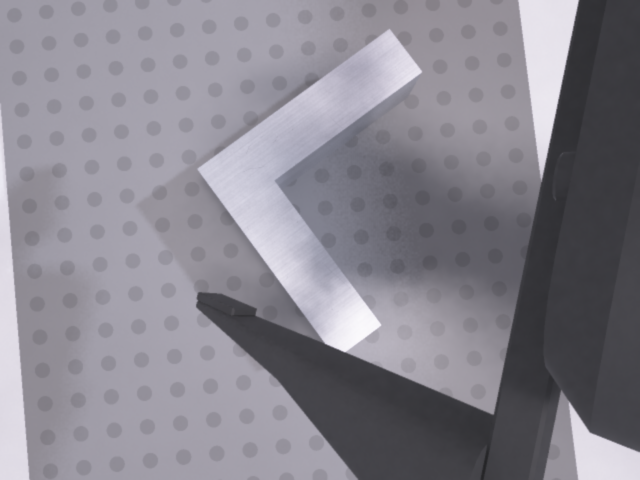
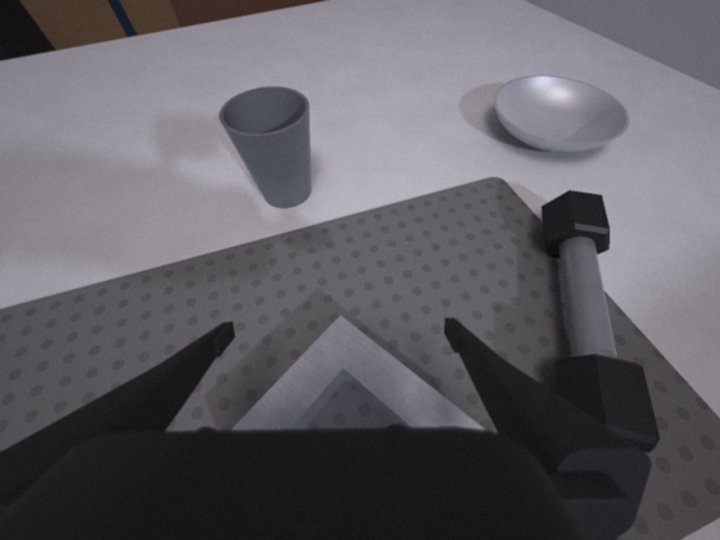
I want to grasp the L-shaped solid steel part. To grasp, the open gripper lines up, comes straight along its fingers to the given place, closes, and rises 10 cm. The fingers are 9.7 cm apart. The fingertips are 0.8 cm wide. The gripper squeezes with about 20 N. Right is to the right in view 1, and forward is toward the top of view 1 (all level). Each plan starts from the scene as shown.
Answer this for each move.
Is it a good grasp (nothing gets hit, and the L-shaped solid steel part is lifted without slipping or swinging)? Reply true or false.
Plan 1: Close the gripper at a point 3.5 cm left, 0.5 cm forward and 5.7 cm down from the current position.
false
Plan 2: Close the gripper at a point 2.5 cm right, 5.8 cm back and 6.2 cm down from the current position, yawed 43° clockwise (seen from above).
false
